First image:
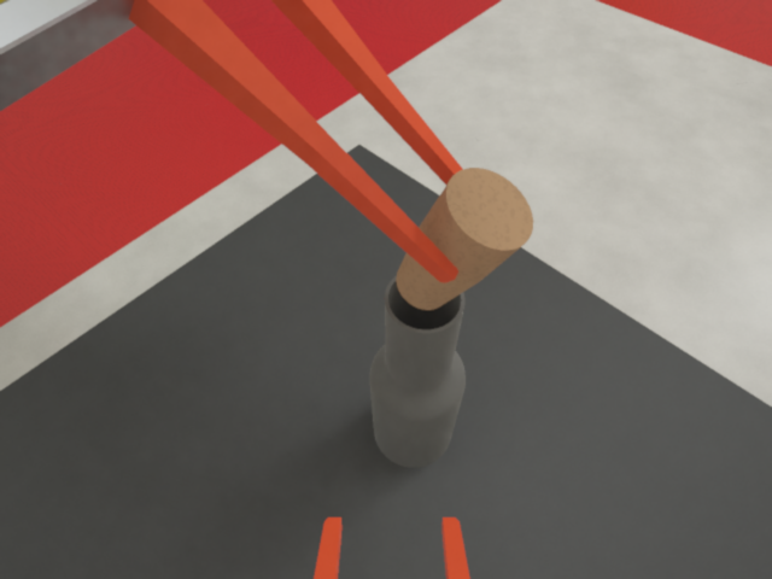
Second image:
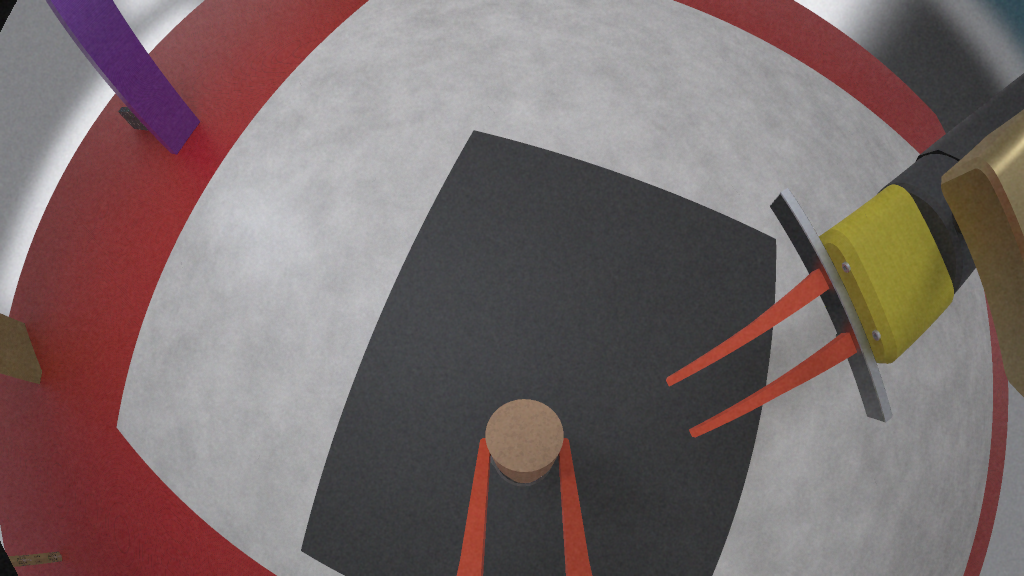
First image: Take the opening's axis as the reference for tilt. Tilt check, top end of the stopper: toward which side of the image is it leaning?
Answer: Right

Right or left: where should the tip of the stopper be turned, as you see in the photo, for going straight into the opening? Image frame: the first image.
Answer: right

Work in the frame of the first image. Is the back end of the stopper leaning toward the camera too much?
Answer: Yes

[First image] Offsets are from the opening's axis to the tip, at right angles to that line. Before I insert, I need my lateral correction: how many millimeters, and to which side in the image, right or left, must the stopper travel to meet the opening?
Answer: 1 mm, right
